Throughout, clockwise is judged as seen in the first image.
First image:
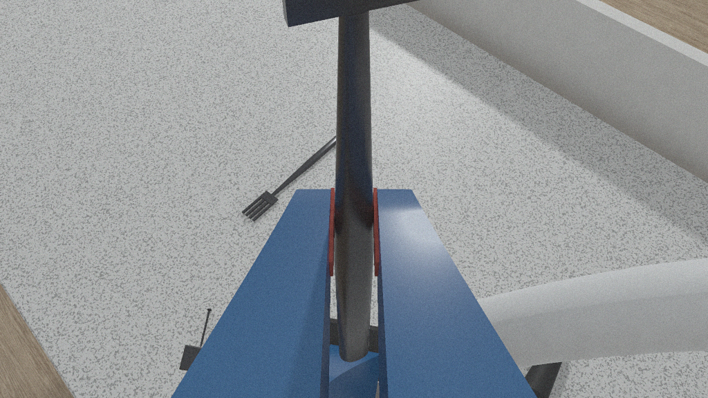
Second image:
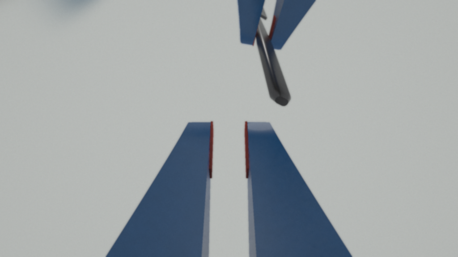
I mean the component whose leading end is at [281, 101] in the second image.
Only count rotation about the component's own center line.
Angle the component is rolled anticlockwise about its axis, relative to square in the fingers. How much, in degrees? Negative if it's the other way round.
19
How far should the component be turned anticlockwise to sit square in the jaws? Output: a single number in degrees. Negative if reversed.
-19
